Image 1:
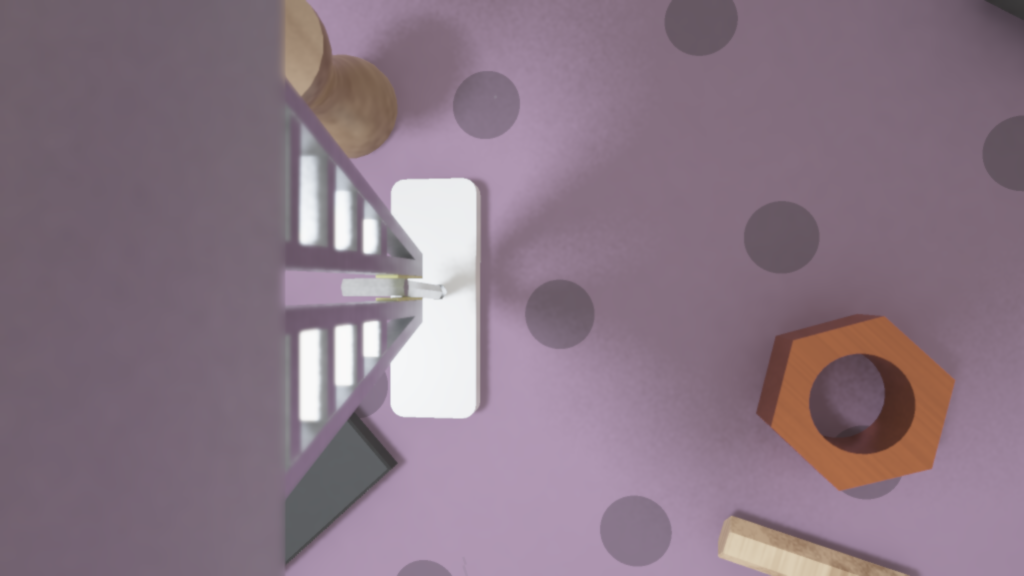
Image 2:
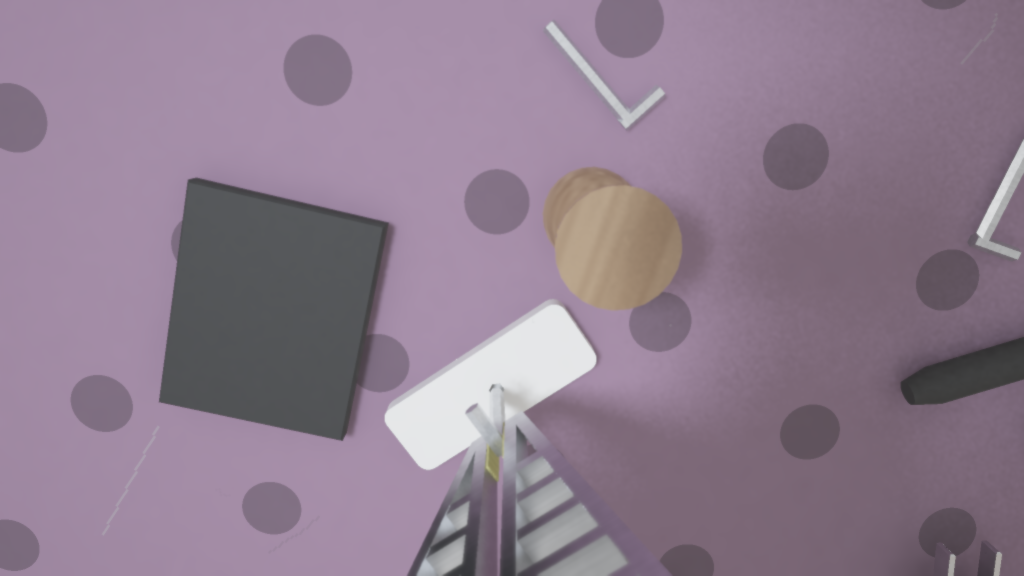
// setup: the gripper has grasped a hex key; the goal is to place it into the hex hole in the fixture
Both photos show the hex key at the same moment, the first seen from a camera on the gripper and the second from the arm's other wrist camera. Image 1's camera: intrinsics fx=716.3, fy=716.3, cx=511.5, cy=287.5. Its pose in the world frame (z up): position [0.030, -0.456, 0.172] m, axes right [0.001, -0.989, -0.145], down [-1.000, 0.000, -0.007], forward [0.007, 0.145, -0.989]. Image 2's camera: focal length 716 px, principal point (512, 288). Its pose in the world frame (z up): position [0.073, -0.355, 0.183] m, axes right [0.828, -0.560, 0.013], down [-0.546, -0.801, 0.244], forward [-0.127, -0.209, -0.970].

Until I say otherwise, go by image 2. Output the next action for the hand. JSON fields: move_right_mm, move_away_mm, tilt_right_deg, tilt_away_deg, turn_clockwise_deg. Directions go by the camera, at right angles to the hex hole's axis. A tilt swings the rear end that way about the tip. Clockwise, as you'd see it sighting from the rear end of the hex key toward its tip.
{"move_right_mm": 0.0, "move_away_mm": 0.0, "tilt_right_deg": -1, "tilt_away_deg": 1, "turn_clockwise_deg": 0}
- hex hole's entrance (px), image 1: (438, 291)
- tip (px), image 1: (435, 292)
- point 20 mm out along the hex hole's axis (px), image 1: (414, 291)
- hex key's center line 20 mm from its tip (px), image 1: (411, 289)
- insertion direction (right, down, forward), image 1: [0.14, 0.01, 0.99]
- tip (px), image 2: (496, 394)
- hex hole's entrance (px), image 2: (496, 390)
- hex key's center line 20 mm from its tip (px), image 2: (497, 425)
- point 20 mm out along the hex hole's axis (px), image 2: (496, 422)
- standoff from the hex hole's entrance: 2.6 mm
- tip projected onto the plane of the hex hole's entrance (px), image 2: (496, 390)
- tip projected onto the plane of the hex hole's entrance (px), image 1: (438, 292)
